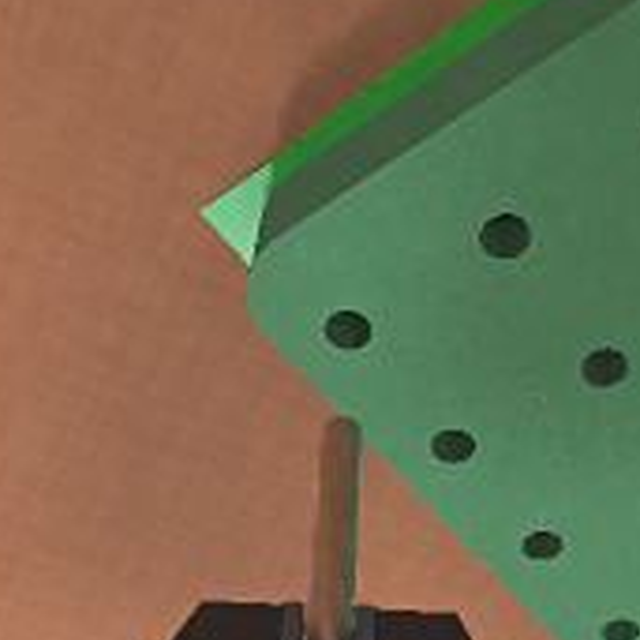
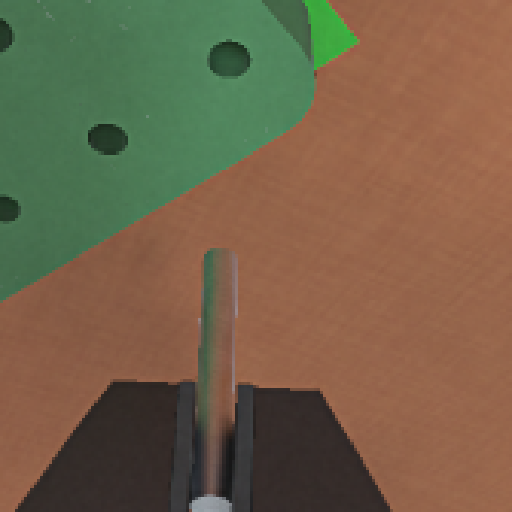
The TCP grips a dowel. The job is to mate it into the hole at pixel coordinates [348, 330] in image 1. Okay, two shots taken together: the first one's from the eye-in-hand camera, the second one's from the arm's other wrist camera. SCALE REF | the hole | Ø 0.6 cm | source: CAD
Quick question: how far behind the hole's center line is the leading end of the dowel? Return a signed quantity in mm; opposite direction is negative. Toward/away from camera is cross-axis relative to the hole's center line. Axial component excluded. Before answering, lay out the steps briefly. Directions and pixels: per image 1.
Image 1: leading end at x=342, y=431, hole at x=348, y=330
Image 2: leading end at x=220, y=259, hole at x=229, y=60
Let g be the gap along the axis, d the offset away from image 1's camera, and s the offset to the right in image 1
s ≈ 0.5 mm
In image 1 it looks 10.2 mm out along the axis: 0.59 g + 0.81 d = 10.2
In image 2 it looks 24.7 mm out along the axis: 0.57 g - 0.82 d - 0.07 s = 24.7
Solving: g = 30.0 mm, d = -9.3 mm
So: -9.3

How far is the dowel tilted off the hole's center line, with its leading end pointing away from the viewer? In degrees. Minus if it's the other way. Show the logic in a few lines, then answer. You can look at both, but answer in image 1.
If it were straight, the dowel would be seen about 41° from end-on
It's seen about 43° from end-on
Its rear end leans 43 - 41 = 2° away from the viewer, so its leading end points toward the viewer
So: -2

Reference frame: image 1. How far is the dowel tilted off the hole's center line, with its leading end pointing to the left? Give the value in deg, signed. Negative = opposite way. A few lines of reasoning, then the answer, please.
Leading end at x=342, y=431
20 mm back along its center line: x=332, y=581
If it were straight, that would be at x=327, y=574
The difference has a component of 5.3 px to the right
At about 10.99 px/mm, that's 5.3 / 10.99 = 0.5 mm
Its rear end leans asin(0.5 / 20) = 1° that way, so its leading end points to the left
So: 1
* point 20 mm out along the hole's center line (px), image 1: x=337, y=435
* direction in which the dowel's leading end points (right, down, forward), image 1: [0.03, -0.74, 0.67]
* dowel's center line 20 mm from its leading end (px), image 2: x=215, y=379
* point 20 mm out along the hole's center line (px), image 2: x=229, y=152
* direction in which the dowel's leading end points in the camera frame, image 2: [0.01, -0.74, 0.67]
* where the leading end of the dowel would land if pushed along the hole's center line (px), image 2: x=220, y=113
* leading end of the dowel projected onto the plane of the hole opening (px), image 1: x=359, y=267

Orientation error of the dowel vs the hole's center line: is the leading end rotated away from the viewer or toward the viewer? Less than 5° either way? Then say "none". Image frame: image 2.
none

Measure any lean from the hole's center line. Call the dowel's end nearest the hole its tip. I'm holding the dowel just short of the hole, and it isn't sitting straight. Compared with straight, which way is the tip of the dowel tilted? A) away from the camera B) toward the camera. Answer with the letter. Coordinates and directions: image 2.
A

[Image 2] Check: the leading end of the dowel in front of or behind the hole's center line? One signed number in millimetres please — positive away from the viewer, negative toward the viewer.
9.2

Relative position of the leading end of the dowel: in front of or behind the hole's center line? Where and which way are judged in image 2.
behind
